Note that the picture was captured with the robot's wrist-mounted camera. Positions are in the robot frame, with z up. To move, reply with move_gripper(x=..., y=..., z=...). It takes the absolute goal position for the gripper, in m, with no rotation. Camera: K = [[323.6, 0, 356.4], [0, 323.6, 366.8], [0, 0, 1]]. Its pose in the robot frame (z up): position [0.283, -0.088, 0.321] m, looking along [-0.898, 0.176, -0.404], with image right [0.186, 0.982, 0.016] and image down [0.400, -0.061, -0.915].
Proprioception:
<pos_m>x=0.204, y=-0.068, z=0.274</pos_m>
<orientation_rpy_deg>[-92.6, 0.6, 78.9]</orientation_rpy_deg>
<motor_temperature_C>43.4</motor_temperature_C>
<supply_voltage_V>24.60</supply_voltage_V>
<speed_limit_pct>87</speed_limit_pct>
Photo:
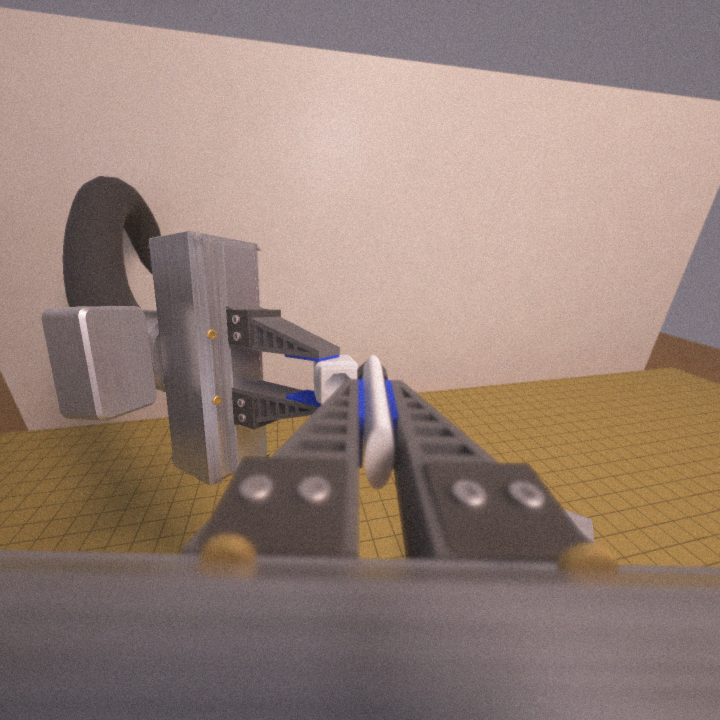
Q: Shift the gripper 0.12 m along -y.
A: move_gripper(x=0.204, y=-0.188, z=0.274)
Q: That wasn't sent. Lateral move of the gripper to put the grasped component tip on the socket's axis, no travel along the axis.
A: move_gripper(x=0.206, y=-0.076, z=0.265)
